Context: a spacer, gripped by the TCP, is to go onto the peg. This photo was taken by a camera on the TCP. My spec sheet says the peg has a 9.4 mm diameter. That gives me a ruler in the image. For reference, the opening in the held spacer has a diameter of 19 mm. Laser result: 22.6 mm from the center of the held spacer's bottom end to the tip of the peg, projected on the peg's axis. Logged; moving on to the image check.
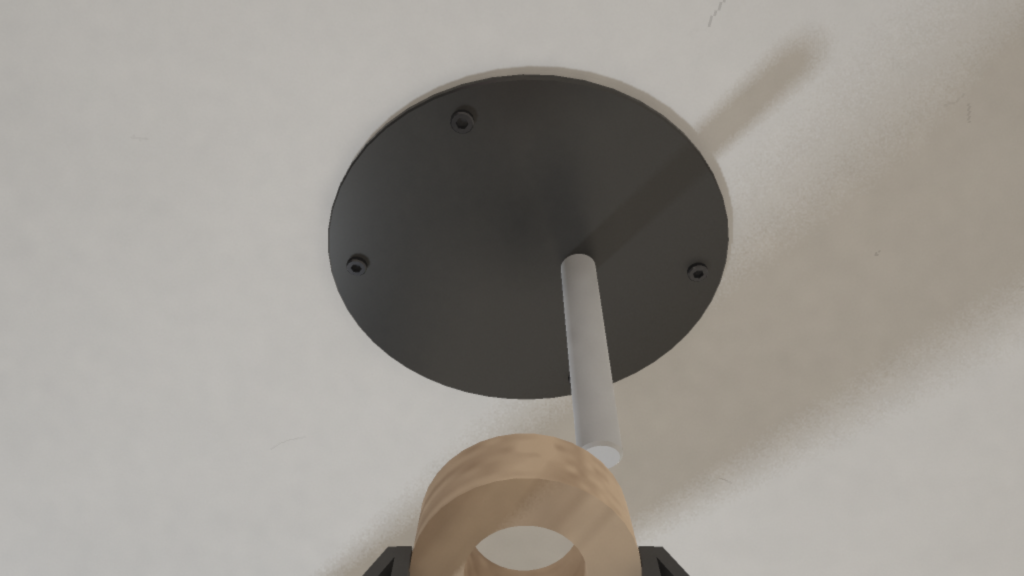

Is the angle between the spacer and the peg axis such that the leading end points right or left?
Left
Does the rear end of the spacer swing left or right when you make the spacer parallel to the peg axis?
Left
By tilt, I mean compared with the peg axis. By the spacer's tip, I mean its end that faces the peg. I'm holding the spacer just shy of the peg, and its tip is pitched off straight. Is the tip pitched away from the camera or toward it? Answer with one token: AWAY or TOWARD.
AWAY
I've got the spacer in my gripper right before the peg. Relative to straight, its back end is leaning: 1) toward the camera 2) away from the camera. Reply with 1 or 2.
1
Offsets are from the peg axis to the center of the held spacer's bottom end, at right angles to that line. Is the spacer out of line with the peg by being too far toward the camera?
Yes
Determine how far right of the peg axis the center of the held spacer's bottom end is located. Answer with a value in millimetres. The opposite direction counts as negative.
-15
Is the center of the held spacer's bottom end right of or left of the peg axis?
Left
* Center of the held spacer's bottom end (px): [524, 524]
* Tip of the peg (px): [600, 458]
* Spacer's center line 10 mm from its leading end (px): [525, 564]
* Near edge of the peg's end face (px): [600, 445]
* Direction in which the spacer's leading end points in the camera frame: [0.00, -0.32, 0.95]
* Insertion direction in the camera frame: [0.00, -0.64, 0.77]
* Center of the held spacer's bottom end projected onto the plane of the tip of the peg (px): [522, 420]
